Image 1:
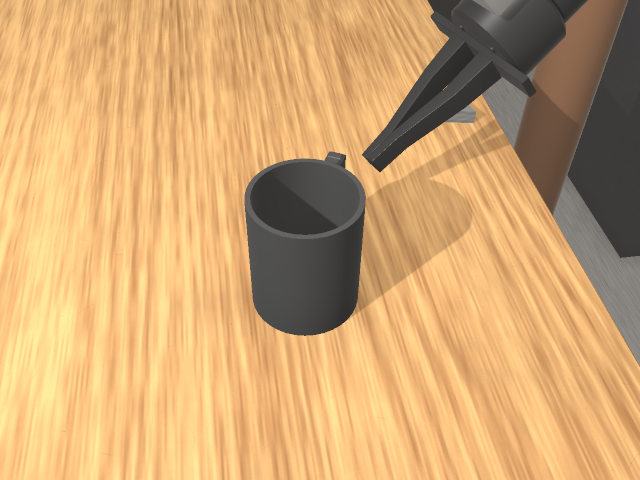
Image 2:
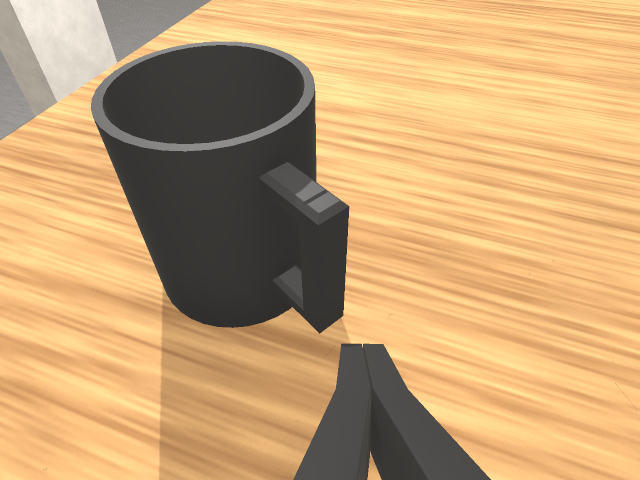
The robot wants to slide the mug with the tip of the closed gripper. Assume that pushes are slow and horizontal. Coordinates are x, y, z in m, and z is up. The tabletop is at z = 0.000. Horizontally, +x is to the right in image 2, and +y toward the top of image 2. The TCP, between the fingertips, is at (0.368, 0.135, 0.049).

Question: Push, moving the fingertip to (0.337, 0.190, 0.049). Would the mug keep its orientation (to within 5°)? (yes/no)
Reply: yes
